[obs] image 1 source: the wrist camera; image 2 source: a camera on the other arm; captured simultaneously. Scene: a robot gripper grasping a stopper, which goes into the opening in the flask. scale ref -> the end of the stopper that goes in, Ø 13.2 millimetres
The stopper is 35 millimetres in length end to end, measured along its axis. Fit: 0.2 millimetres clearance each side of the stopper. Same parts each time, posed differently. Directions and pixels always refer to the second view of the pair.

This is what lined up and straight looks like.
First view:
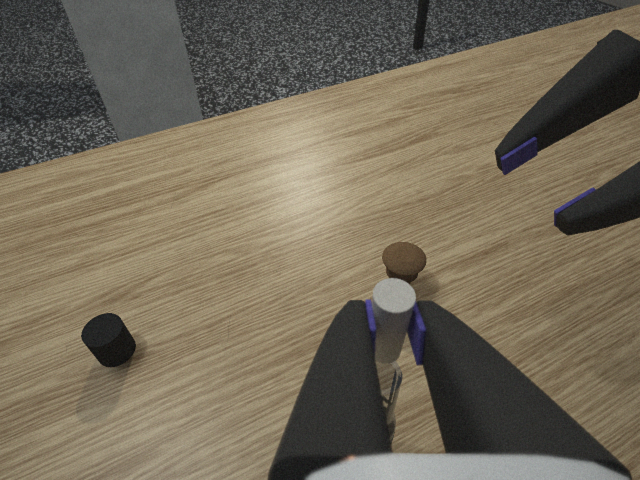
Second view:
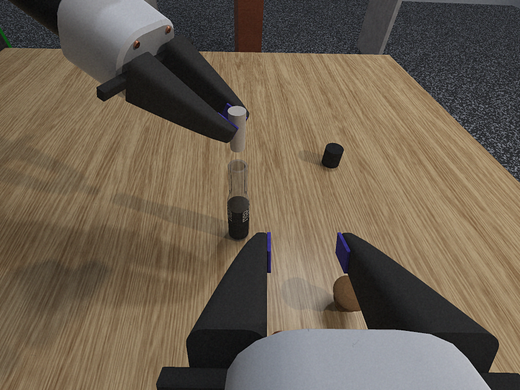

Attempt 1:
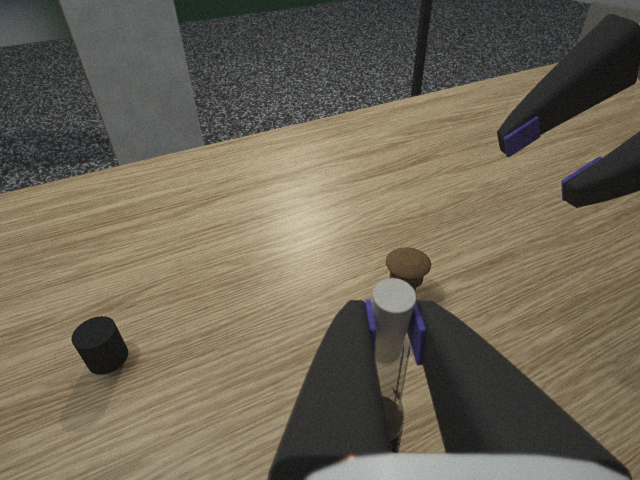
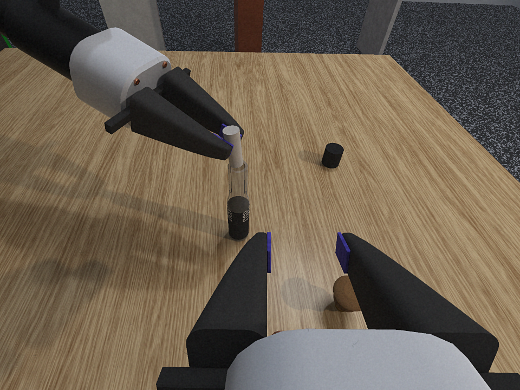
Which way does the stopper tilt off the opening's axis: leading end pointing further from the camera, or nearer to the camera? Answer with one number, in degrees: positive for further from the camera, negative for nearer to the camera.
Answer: -2.8

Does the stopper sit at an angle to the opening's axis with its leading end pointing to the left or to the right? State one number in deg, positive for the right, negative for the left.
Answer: 6.2
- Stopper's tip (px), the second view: [236, 163]
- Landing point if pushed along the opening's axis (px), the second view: [236, 164]
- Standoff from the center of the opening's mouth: 1.1 mm

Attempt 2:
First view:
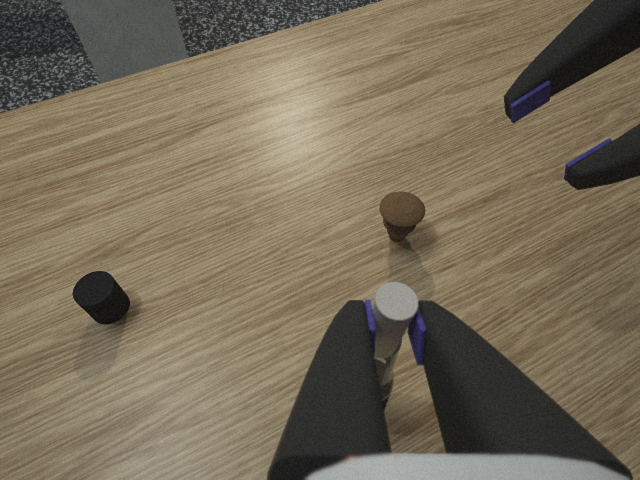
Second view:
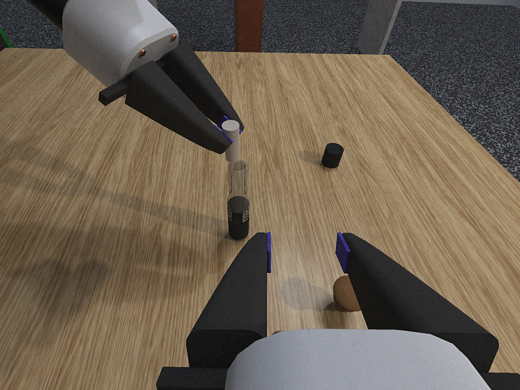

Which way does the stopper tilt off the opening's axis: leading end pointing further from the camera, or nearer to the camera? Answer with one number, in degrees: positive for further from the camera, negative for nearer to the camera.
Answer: 3.0

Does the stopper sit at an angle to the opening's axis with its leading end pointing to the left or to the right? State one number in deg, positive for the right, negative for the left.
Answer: 1.1
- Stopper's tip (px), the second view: [232, 157]
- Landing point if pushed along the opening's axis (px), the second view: [232, 163]
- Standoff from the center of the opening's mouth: 6.9 mm

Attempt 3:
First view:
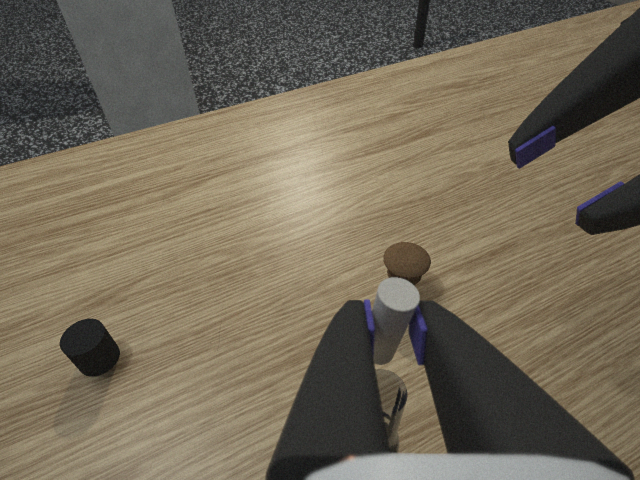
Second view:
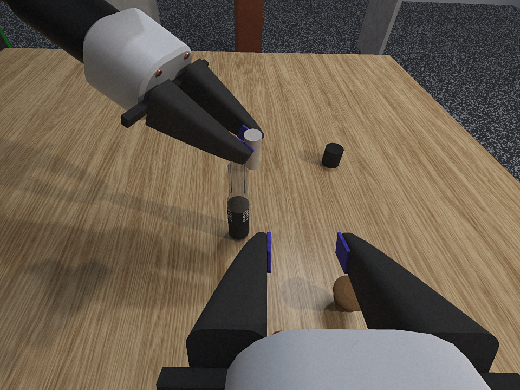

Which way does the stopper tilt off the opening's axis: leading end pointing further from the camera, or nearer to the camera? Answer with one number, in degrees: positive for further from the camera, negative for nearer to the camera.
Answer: 6.9

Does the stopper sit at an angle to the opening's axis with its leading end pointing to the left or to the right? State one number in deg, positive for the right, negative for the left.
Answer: 1.0
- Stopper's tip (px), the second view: [252, 164]
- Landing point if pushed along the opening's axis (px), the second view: [252, 169]
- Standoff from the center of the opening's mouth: 5.9 mm

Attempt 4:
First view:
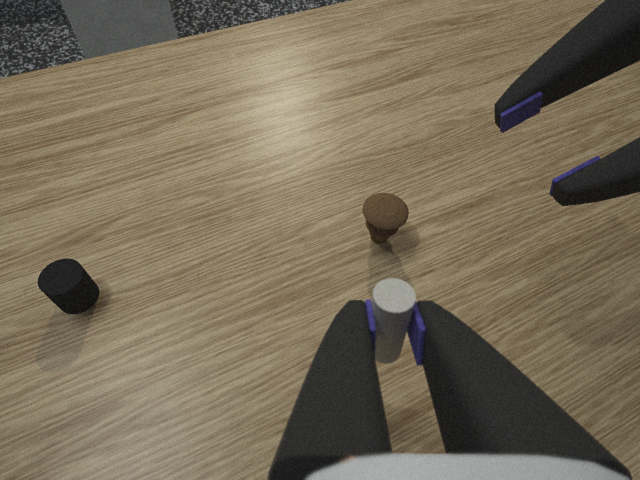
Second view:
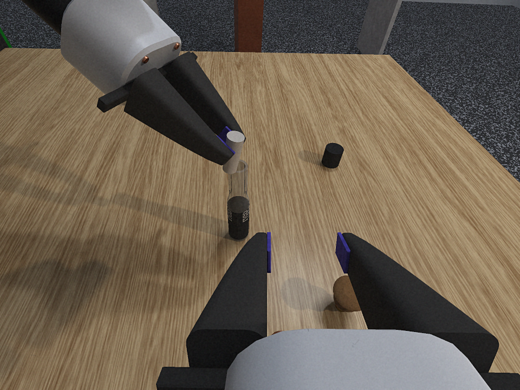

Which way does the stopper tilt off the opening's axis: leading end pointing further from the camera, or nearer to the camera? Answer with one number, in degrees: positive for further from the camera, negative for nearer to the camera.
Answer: 1.0

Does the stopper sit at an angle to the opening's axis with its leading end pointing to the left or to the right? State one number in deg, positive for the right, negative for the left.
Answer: -9.8
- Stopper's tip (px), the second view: [229, 168]
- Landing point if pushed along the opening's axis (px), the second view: [229, 173]
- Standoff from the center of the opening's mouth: 5.0 mm

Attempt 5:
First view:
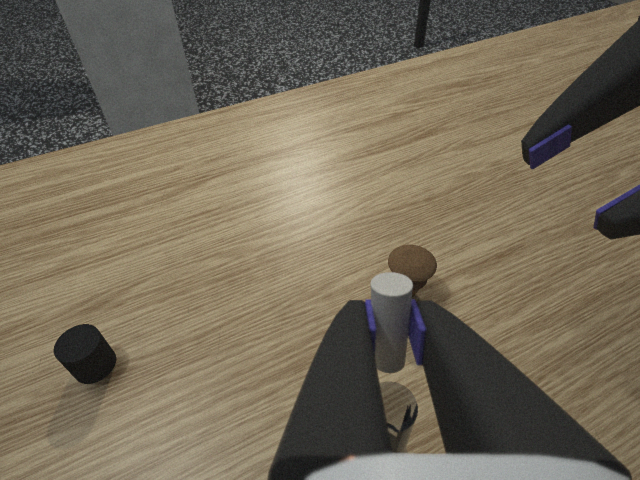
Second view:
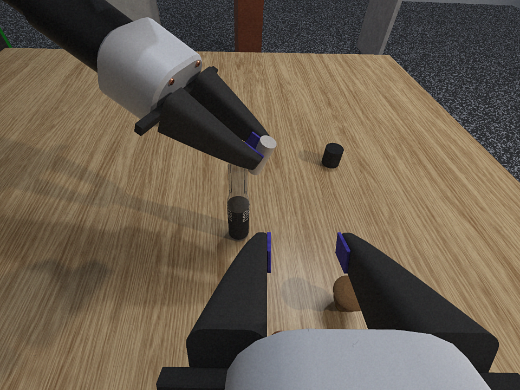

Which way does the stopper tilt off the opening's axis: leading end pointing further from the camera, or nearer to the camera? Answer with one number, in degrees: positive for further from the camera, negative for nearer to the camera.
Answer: 5.6

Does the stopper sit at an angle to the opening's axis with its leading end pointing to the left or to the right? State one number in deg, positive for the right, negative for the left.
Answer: -16.7
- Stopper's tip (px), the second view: [254, 169]
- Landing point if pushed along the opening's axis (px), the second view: [254, 171]
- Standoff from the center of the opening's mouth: 2.0 mm
